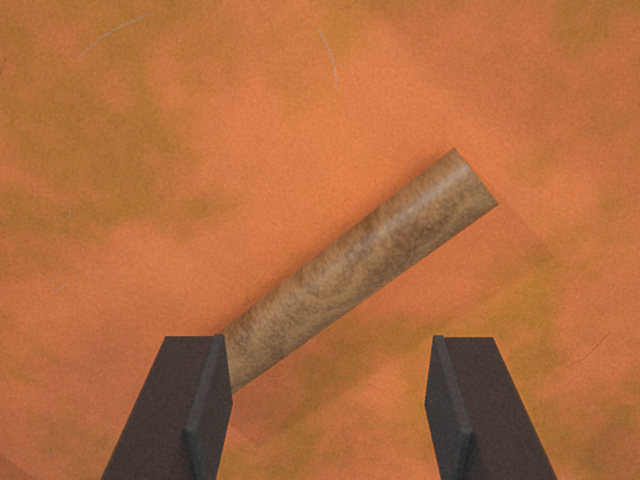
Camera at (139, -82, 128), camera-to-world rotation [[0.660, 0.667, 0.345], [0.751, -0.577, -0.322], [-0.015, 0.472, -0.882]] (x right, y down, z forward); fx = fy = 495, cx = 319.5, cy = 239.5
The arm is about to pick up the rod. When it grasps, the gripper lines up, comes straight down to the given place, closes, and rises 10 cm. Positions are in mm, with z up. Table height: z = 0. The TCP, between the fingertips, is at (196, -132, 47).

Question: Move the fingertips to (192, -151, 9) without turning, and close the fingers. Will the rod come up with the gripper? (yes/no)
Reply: no
